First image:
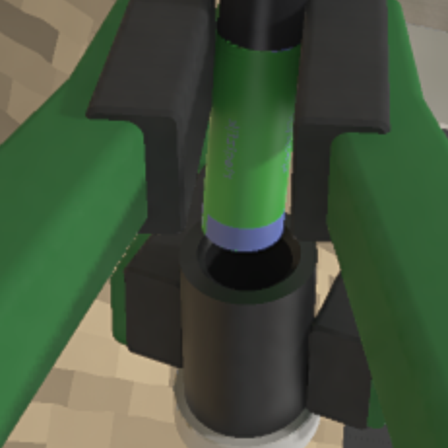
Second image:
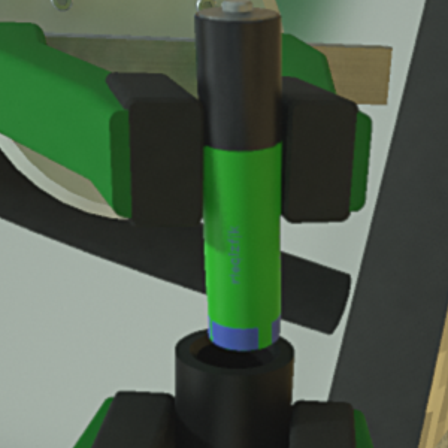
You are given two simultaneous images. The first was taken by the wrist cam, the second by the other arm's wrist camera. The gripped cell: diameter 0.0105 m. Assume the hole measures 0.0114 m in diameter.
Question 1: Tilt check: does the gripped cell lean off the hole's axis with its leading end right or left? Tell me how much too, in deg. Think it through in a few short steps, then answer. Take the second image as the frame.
Leading end at [244, 334]
30 mm back along its center line: [240, 129]
If it were straight, that would be at [250, 124]
The difference has a component of 10.3 px left
At about 7.73 px/mm, that's 10.3 / 7.73 = 1.3 mm
Its rear end leans asin(1.3 / 30) = 2° that way, so its leading end points right
Final answer: right, 2 degrees

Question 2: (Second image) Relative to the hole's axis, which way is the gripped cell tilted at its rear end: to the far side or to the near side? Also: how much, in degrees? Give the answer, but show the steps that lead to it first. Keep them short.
Leading end at [244, 334]
30 mm back along its center line: [240, 129]
If it were straight, that would be at [250, 124]
The difference has a component of 4.0 px to the near side
At about 1.27 px/mm, that's 4.0 / 1.27 = 3.1 mm
Its rear end leans asin(3.1 / 30) = 6° that way, so its leading end points to the far side
Final answer: near side, 6 degrees

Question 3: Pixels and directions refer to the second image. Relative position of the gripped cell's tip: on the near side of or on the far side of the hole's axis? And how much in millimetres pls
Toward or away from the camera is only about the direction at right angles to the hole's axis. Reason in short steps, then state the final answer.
The second image: leading end at [244, 334], hole at [235, 349]
The first image: leading end at [242, 227], hole at [249, 252]
Let g be the gap along the axis, d the offset away from the second image's camera, and s the offset to the right in the second image
s ≈ 1.3 mm
In the second image it looks 2.2 mm out along the axis: 0.91 g + 0.41 d = 2.2
In the first image it looks 3.1 mm out along the axis: 0.72 g - 0.65 d + 0.23 s = 3.1
Solving: g = 2.9 mm, d = -1.1 mm
Final answer: near side, 1.1 mm

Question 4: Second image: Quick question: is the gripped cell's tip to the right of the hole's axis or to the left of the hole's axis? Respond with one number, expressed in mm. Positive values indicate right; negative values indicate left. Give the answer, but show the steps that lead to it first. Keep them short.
Leading end at [244, 334], hole at [235, 349]
Gap along the axis ≈ 2.9 mm
Pushed straight in, it lands at [244, 352]
Its miss has a component of 9.1 px right
Scale that way ≈ 6.74 px/mm
Offset = 9.1 / 6.74 = 1.4 mm
Final answer: 1.4
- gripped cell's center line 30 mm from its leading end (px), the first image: [262, 20]
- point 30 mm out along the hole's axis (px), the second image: [240, 145]
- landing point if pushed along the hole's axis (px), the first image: [242, 244]
